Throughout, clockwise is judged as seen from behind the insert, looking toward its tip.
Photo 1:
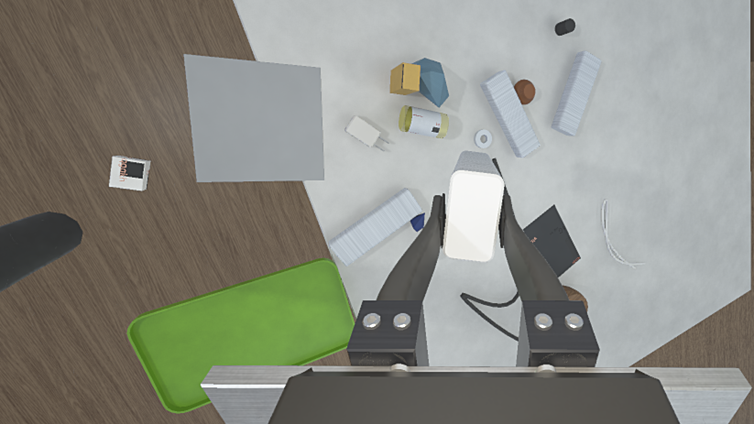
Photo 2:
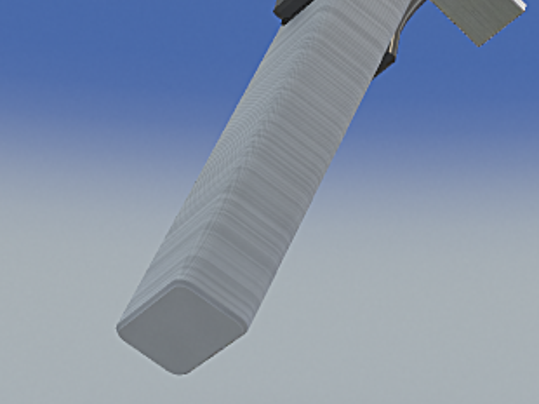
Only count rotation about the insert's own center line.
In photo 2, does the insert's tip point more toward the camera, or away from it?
Toward
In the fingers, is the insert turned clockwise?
Yes
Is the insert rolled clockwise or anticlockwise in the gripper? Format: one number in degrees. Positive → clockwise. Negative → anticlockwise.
7.3
